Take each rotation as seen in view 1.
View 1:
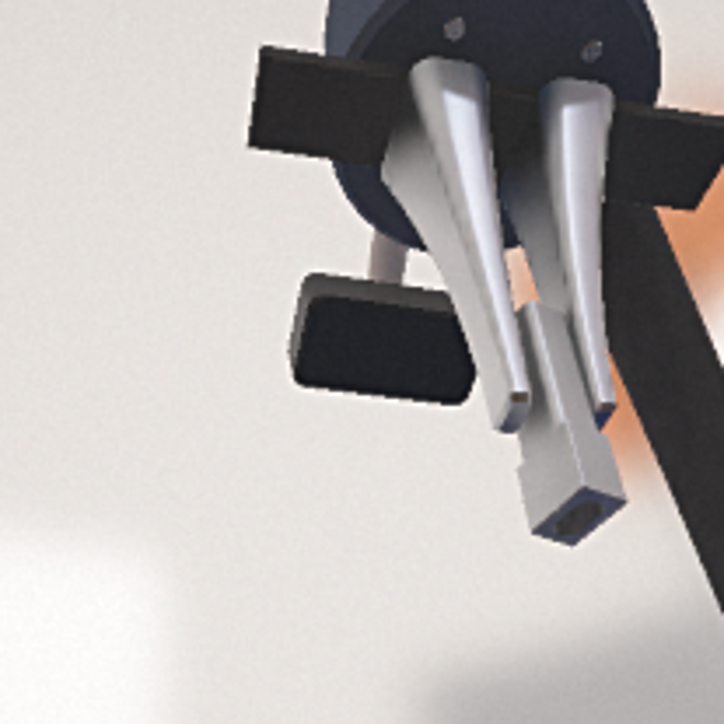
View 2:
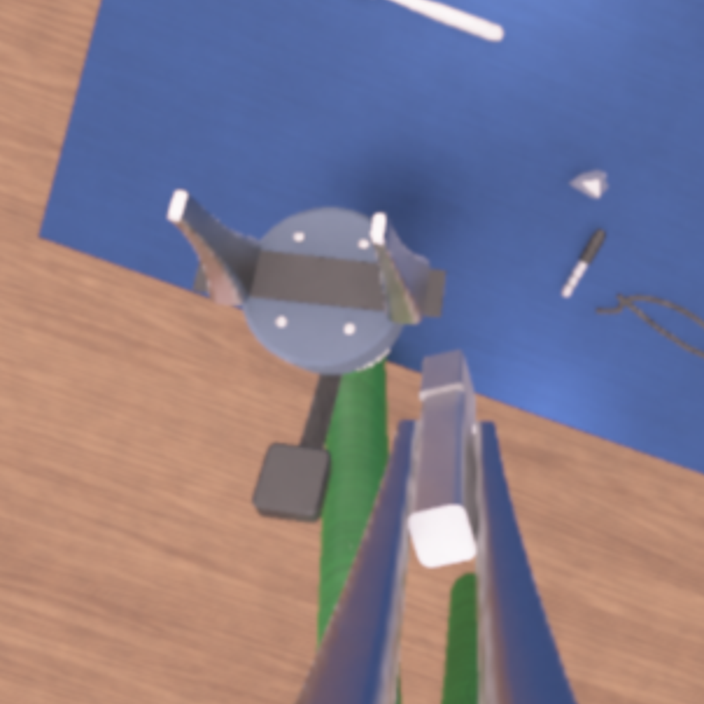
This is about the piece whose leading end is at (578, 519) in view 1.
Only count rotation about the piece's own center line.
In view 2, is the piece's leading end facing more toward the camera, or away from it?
away

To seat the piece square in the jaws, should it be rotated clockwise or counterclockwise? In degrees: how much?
16 degrees counterclockwise
